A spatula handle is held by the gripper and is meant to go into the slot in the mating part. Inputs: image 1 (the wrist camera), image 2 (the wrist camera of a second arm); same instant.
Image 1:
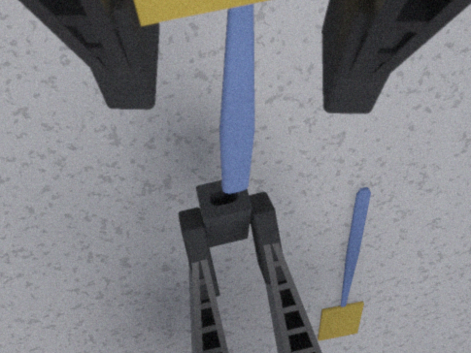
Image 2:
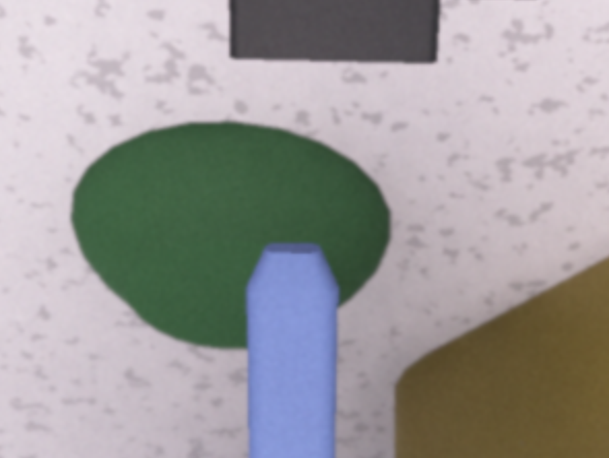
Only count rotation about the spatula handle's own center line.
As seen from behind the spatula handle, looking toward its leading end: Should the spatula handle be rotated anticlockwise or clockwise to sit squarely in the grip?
Clockwise
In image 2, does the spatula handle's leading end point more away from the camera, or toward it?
Toward
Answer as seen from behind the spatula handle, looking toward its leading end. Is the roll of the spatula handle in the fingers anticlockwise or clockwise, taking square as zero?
Anticlockwise
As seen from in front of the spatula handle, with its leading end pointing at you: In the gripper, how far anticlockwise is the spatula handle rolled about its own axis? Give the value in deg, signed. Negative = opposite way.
-14
